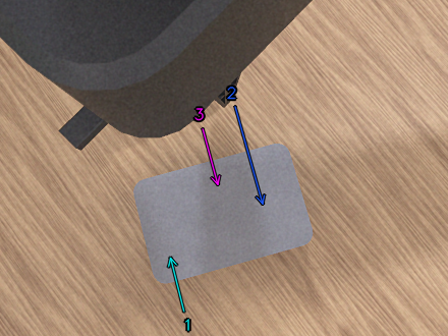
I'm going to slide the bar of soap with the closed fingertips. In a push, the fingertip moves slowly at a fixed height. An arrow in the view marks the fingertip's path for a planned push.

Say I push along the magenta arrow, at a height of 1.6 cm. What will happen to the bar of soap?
It slides along with almost no turn.
